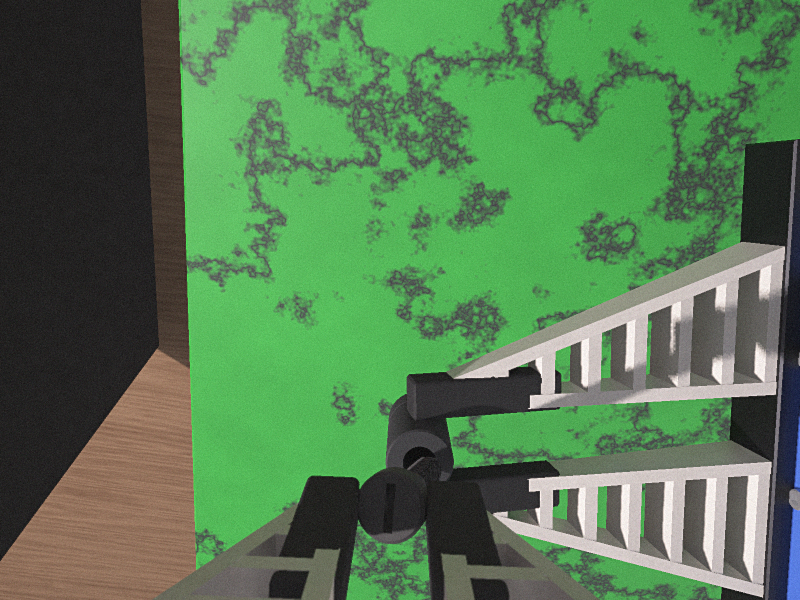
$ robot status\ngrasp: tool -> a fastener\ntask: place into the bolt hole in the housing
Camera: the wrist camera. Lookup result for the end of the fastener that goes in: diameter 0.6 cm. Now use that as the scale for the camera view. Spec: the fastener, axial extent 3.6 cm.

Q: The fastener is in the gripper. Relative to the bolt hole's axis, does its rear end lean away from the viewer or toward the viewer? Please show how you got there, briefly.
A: Tip at (428, 470)
30 mm back along its center line: (397, 500)
If it were straight, that would be at (433, 538)
The difference has a component of 36.7 px toward the viewer
At about 5.72 px/mm, that's 36.7 / 5.72 = 6.4 mm
Its rear end leans asin(6.4 / 30) = 12° that way, so its tip points away from the viewer
So: Toward
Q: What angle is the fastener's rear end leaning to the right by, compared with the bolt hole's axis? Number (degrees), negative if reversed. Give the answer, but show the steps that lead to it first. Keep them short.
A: Tip at (428, 470)
30 mm back along its center line: (397, 500)
If it were straight, that would be at (433, 538)
The difference has a component of 34.0 px to the left
At about 6.02 px/mm, that's 34.0 / 6.02 = 5.6 mm
Its rear end leans asin(5.6 / 30) = 11° that way, so its tip points to the right
So: -11
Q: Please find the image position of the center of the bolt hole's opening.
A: (419, 462)
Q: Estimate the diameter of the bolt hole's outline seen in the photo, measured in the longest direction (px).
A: 34 px
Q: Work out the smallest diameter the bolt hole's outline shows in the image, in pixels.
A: 32 px
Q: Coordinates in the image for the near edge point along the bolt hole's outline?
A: (418, 446)
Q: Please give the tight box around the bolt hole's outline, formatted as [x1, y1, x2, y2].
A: [402, 446, 436, 479]
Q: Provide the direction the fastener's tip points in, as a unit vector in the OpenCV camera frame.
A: [0.21, 0.07, 0.97]
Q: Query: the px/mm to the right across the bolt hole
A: 4.7
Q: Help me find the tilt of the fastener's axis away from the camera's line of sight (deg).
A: 14 degrees
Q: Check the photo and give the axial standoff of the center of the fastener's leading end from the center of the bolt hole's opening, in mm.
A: 2.8 mm
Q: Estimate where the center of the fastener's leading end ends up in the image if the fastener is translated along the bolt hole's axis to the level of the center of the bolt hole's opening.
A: (427, 465)
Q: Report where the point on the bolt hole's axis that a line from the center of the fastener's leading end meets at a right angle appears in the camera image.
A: (420, 467)
